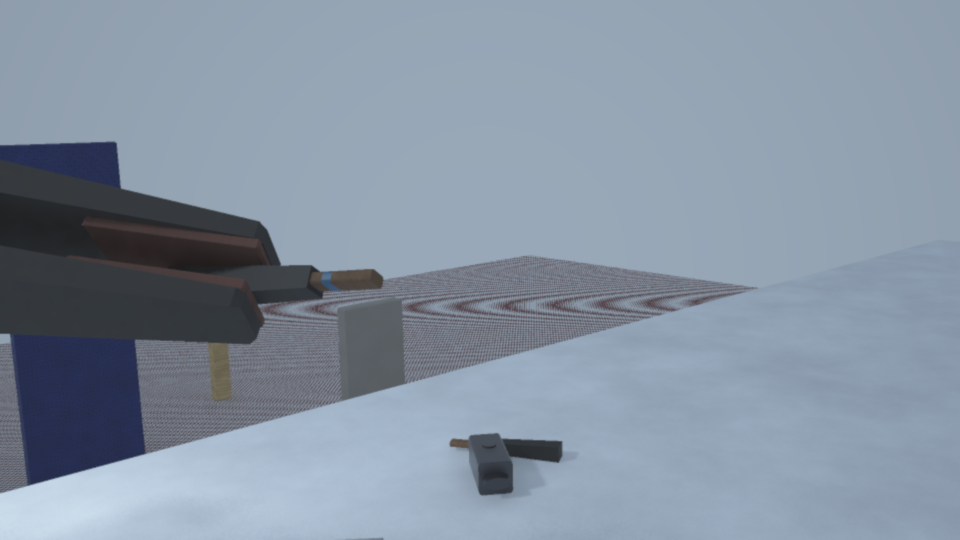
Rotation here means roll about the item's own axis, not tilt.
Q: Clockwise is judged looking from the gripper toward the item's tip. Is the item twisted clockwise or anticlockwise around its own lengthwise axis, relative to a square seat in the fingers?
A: clockwise
